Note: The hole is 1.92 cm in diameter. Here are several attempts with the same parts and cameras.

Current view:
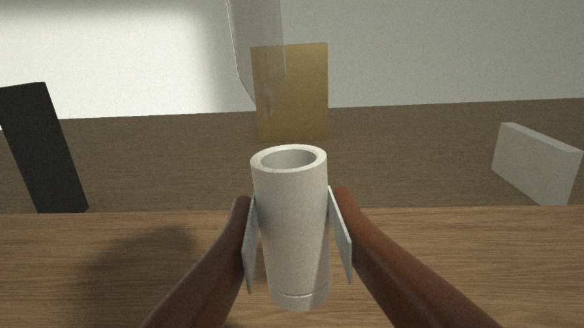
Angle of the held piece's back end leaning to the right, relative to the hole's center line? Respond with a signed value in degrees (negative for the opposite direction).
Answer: -1

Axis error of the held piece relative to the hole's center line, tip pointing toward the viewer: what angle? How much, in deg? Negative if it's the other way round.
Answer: -4

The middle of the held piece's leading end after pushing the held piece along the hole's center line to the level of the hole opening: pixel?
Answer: [270, 144]

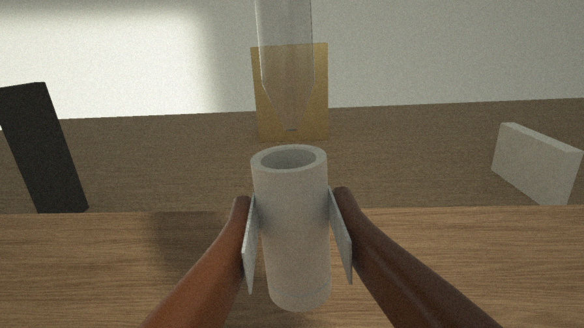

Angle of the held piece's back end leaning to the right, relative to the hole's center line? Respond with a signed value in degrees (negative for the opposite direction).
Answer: 1

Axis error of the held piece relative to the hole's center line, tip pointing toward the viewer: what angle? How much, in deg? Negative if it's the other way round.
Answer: 8

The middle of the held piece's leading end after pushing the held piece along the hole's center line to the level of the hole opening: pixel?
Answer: [293, 156]

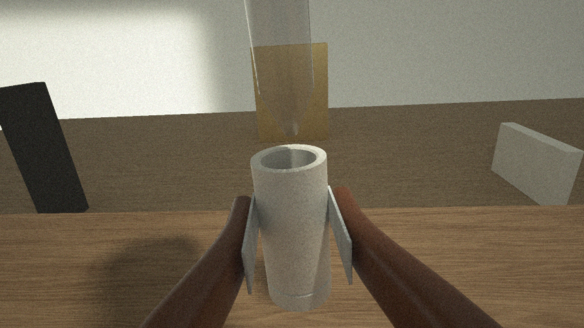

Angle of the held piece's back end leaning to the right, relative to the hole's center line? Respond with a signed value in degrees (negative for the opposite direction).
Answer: -1

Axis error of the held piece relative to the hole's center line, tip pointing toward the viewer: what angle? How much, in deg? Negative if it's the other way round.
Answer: -9

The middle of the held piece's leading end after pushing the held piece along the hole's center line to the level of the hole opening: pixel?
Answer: [293, 157]

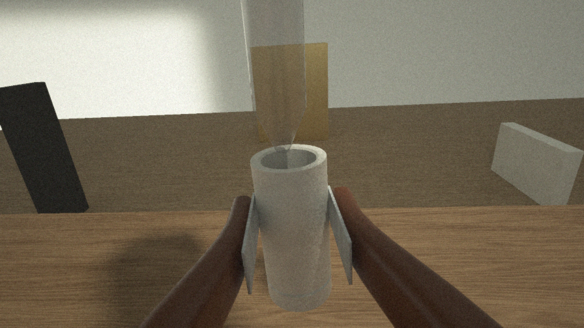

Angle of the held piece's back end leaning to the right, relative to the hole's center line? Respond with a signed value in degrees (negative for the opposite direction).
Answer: 1

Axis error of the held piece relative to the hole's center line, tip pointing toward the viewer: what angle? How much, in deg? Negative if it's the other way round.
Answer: -4

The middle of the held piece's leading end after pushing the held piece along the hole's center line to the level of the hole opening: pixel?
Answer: [283, 158]

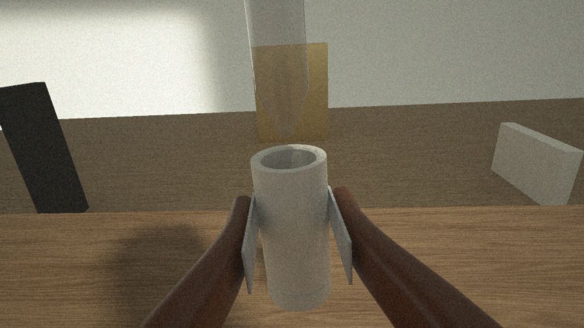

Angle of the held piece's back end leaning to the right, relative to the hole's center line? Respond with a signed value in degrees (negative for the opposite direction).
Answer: 0

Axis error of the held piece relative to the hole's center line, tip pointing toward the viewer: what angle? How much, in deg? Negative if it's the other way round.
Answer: 0

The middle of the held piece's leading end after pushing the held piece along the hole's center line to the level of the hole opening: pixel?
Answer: [288, 156]

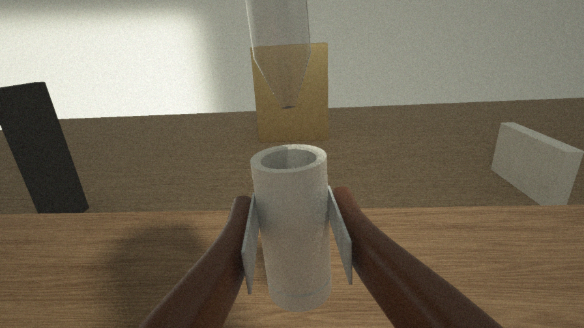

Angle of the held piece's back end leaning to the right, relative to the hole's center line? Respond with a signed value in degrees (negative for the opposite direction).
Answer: -1

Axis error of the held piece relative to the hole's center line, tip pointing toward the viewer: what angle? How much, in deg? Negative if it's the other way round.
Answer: 2

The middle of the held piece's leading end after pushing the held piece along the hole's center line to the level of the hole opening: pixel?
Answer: [292, 160]

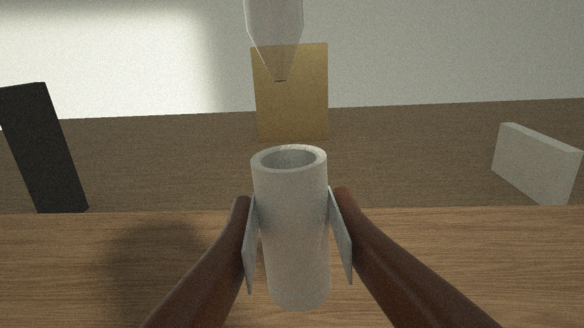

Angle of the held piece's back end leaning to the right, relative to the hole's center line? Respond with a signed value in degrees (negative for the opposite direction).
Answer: 0

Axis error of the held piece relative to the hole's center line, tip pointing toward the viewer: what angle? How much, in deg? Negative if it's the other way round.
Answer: 0

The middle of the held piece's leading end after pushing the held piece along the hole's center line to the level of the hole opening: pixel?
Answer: [287, 156]

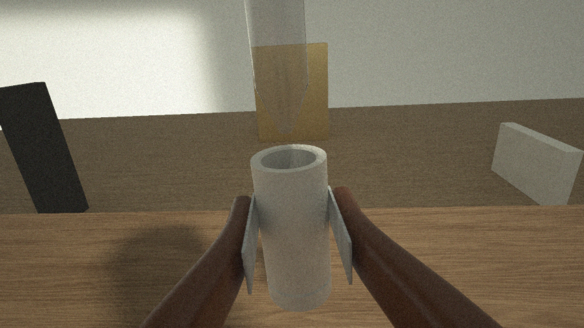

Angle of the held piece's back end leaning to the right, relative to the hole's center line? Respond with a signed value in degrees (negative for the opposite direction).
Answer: 0

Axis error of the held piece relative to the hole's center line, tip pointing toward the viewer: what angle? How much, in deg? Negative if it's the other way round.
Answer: 0

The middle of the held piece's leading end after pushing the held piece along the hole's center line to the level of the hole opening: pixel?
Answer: [288, 156]
